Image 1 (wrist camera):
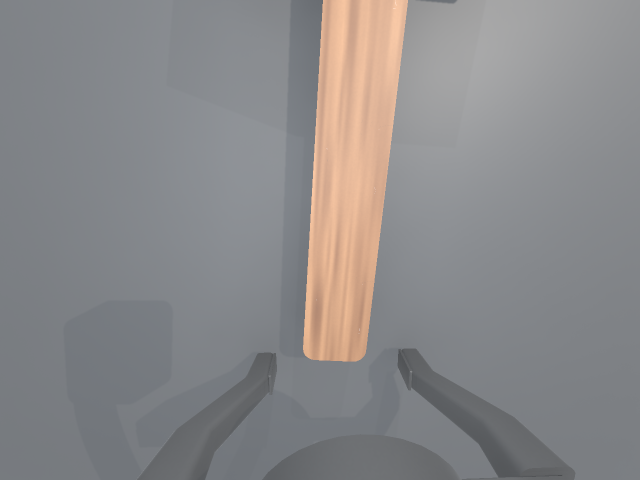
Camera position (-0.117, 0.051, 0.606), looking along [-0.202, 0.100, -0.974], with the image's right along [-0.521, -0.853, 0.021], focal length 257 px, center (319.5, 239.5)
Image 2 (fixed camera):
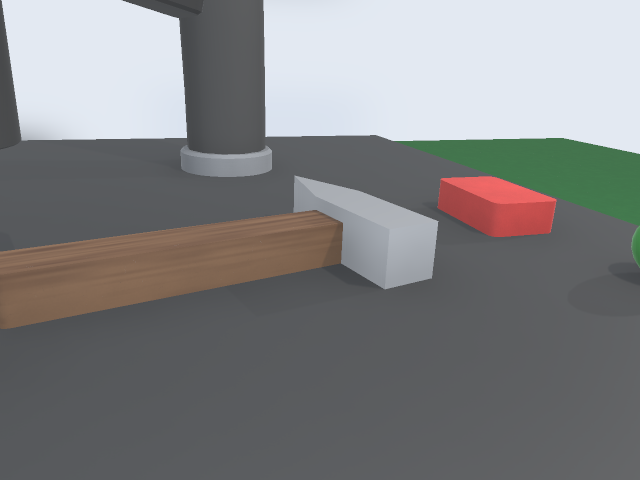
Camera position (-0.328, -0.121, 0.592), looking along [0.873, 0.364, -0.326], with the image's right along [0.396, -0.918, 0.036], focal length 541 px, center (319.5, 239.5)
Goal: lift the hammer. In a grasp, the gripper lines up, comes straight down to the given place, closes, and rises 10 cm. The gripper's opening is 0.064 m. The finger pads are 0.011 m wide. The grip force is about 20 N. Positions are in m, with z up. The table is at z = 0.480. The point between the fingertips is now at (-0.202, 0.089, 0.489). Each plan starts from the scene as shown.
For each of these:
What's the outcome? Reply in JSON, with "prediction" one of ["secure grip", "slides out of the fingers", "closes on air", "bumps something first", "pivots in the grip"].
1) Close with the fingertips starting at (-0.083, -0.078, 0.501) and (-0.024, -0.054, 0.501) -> {"prediction": "slides out of the fingers"}
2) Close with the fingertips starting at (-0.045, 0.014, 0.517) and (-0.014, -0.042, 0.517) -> {"prediction": "closes on air"}
